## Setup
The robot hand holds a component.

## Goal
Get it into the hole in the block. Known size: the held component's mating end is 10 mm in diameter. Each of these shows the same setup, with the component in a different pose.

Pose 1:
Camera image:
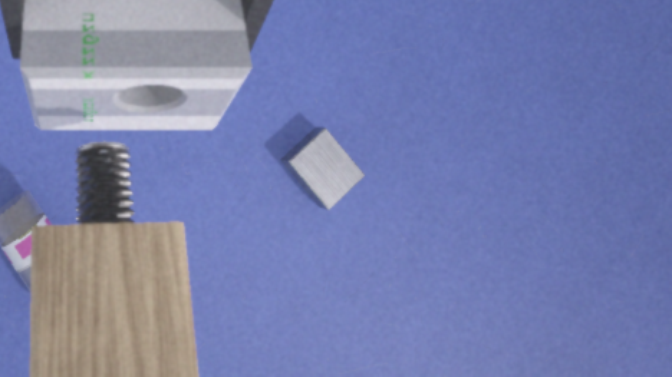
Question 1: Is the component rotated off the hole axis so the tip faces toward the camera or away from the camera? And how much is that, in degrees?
0 degrees
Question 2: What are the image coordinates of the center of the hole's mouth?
(149, 99)

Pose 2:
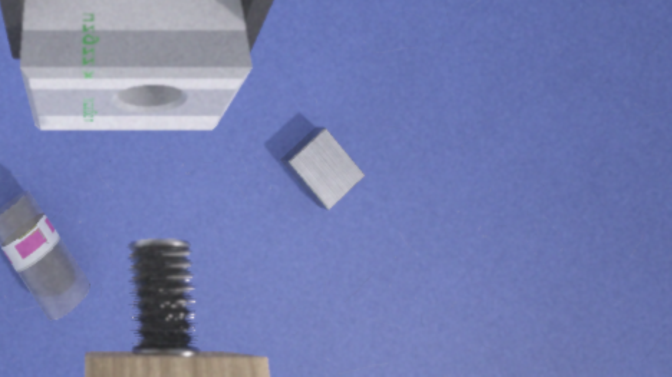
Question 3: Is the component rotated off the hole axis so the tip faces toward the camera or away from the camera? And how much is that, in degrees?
0 degrees
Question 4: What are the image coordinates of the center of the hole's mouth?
(149, 99)

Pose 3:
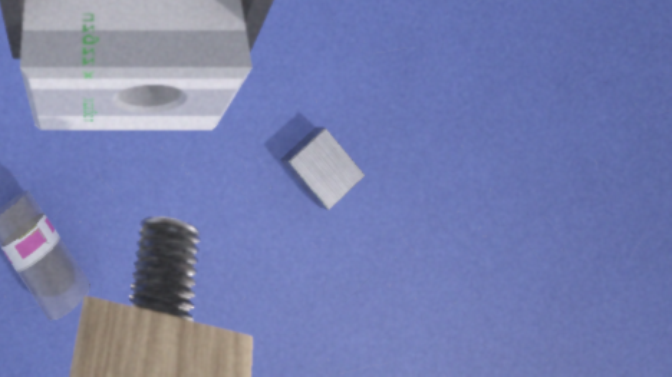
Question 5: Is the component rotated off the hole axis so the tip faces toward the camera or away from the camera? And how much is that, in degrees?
away, 7 degrees
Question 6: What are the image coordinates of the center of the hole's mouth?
(149, 99)

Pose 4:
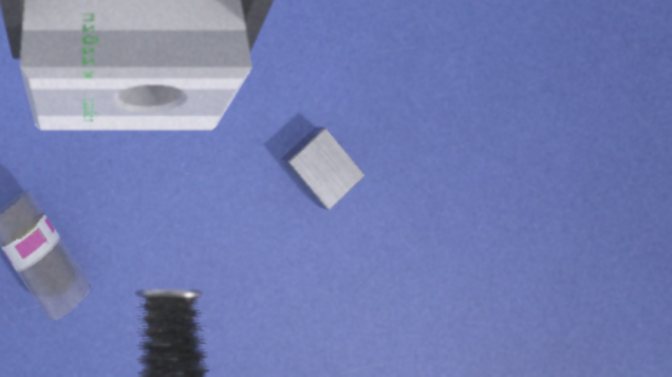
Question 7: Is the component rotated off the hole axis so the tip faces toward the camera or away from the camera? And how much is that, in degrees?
toward, 2 degrees
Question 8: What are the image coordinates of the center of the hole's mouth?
(149, 99)

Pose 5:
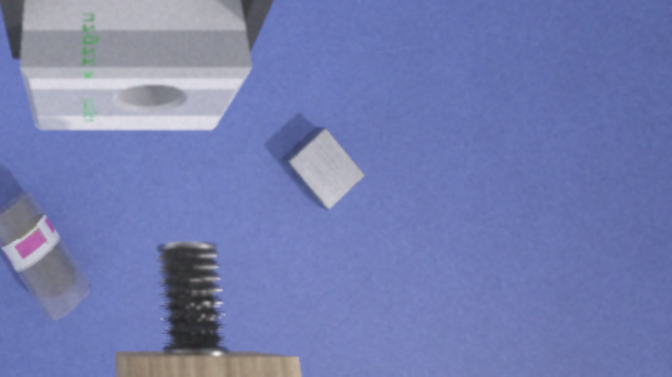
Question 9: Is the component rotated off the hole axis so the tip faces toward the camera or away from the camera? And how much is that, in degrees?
0 degrees
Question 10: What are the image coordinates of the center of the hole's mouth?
(149, 99)

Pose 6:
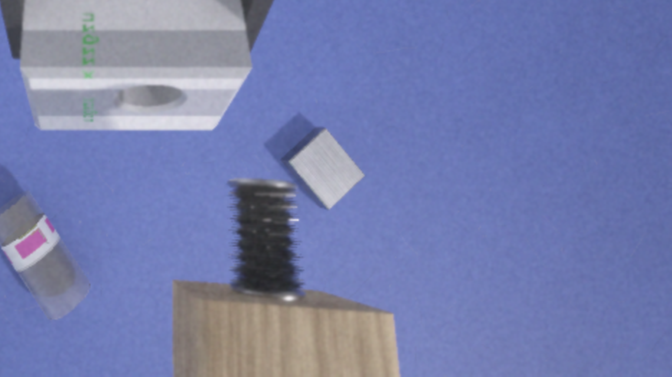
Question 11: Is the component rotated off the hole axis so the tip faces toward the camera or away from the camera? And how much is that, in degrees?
toward, 9 degrees
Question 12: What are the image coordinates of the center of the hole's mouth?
(149, 99)

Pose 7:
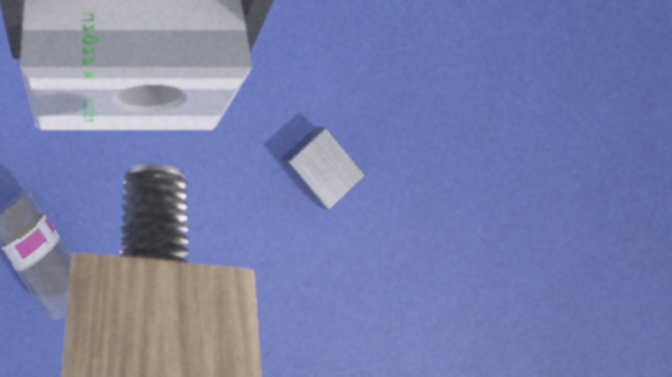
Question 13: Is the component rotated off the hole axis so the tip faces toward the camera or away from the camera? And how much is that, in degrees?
away, 5 degrees
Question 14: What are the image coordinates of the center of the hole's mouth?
(149, 99)

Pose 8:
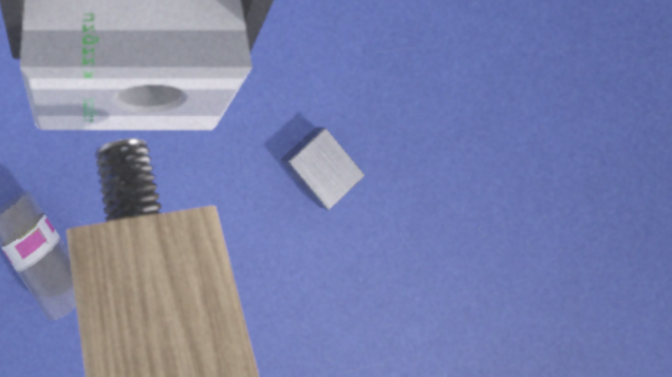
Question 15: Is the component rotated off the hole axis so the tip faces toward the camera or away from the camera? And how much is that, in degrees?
away, 2 degrees
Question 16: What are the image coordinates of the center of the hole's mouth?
(149, 99)
